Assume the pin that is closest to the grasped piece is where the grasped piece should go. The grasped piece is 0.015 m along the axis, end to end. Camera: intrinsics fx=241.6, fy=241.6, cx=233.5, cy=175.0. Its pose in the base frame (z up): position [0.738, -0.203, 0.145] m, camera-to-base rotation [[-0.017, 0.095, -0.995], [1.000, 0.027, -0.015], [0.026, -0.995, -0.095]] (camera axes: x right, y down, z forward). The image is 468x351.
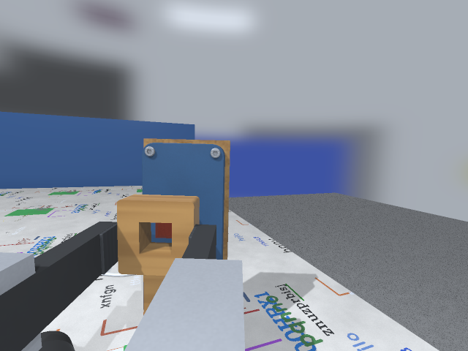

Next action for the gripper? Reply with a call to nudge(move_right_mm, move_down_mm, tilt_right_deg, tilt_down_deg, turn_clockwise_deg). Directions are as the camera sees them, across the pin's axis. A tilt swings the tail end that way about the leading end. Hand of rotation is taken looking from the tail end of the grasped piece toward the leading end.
nudge(0.0, 0.0, 1, 0, 0)
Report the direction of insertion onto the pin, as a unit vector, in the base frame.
[-1.00, 0.00, 0.00]
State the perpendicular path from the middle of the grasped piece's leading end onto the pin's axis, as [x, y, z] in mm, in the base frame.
[0.0, 0.0, 0.0]
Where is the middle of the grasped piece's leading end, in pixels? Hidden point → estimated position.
(165, 228)
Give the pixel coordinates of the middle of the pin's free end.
(166, 227)
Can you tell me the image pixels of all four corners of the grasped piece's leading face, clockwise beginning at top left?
(131, 194), (199, 196), (198, 262), (132, 259)
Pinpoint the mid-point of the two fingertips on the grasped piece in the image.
(158, 240)
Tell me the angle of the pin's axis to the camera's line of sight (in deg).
23.7°
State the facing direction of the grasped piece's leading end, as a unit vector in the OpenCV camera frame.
[0.03, -0.09, 1.00]
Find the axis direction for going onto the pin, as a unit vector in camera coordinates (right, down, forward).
[0.02, -0.09, 1.00]
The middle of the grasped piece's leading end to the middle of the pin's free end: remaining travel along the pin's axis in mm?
2 mm
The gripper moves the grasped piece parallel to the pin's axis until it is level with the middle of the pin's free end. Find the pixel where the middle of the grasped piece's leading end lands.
(166, 227)
